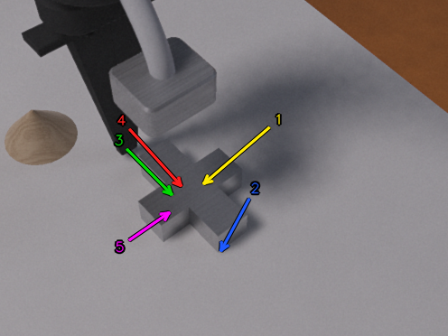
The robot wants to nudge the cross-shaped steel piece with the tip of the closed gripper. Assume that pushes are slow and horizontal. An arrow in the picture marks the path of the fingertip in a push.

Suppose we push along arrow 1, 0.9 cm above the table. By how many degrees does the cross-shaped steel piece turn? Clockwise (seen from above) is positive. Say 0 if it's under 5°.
0
